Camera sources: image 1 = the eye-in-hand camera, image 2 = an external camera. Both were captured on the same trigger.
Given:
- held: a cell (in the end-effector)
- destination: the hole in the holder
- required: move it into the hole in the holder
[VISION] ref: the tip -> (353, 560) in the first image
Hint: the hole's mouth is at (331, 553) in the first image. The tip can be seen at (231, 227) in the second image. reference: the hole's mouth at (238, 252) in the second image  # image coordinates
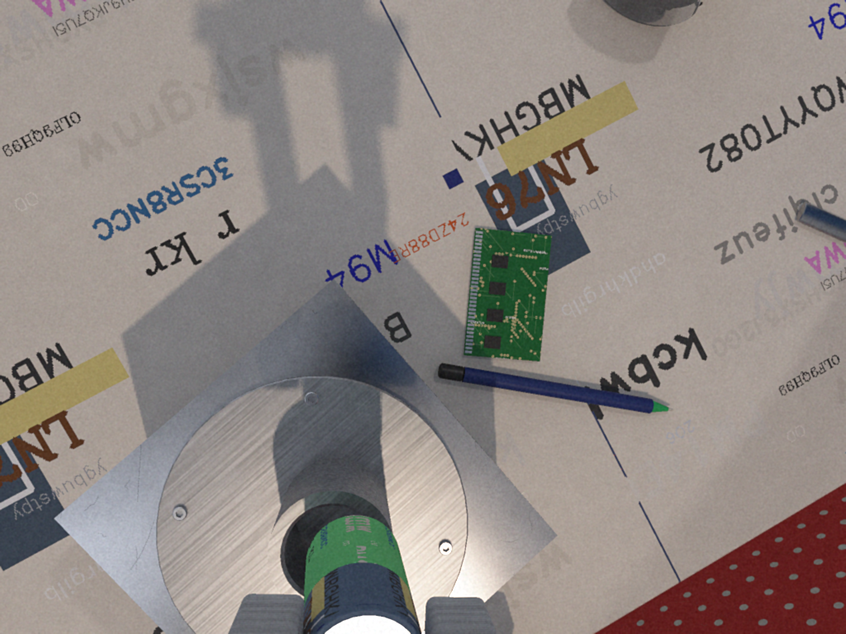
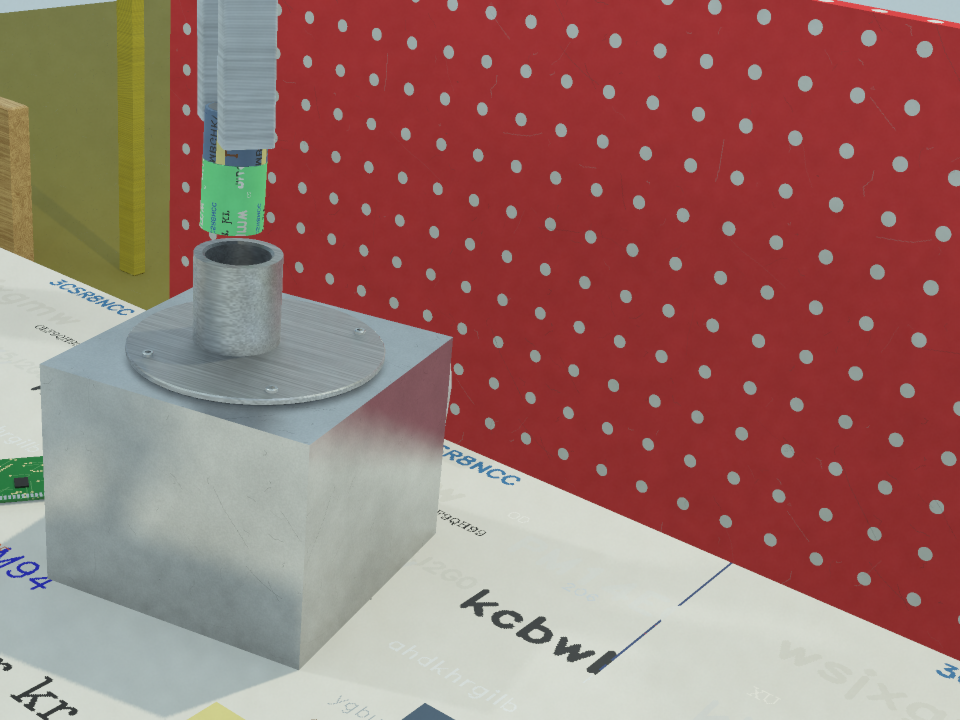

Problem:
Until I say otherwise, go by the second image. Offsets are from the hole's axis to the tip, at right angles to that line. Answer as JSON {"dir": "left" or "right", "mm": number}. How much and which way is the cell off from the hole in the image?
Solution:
{"dir": "left", "mm": 3.1}
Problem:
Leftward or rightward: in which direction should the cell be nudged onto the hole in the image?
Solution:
Rightward
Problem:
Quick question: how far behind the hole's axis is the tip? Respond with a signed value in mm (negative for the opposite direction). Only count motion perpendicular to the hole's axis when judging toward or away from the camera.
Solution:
5.7
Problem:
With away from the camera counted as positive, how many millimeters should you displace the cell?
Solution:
-5.7 mm
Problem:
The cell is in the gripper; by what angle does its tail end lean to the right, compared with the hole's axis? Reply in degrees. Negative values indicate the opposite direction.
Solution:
1.7
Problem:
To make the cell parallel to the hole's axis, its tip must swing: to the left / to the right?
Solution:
right
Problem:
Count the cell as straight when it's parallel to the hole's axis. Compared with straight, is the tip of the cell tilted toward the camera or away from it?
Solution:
The tip is tilted 3.2° toward the camera.
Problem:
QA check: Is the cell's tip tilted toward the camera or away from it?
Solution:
The tip is tilted 3.2° toward the camera.
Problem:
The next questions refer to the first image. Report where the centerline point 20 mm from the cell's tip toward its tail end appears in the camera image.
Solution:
(357, 596)
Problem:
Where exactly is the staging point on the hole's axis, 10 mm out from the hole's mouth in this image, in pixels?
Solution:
(330, 568)
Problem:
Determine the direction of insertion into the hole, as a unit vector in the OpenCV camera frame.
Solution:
[-0.11, -0.03, 0.99]
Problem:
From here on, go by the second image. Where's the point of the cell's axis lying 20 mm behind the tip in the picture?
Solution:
(233, 180)
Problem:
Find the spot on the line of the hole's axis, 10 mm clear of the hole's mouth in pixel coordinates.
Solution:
(239, 229)
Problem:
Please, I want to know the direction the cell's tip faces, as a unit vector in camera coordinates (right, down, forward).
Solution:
[-0.11, 0.93, 0.34]
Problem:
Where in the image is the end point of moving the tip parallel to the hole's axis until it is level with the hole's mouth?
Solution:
(231, 247)
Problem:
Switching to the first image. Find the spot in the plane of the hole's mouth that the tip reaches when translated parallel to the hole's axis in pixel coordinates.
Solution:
(353, 547)
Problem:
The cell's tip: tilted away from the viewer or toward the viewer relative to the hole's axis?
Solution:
toward
